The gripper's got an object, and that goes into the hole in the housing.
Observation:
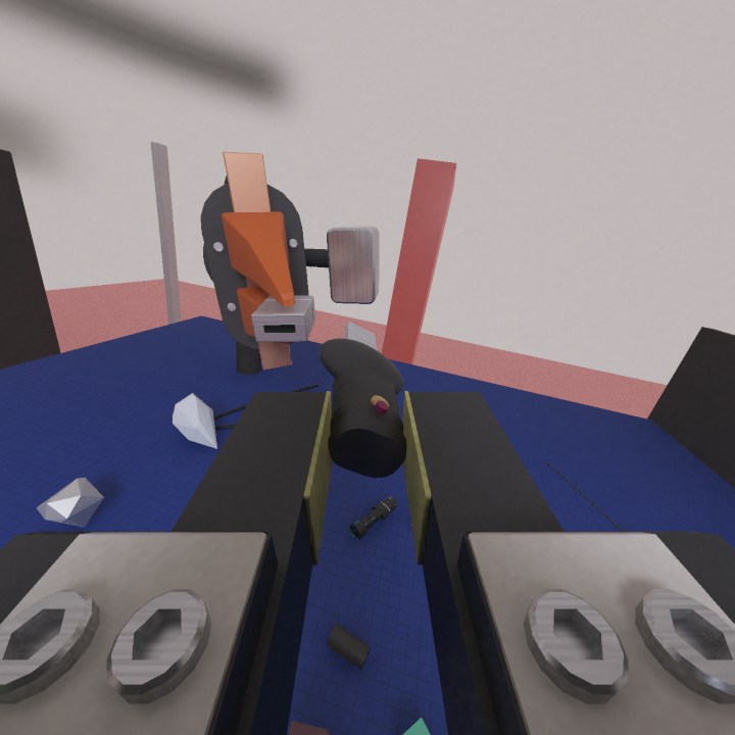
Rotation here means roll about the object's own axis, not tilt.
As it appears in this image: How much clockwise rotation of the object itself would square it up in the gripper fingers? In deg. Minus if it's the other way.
-29
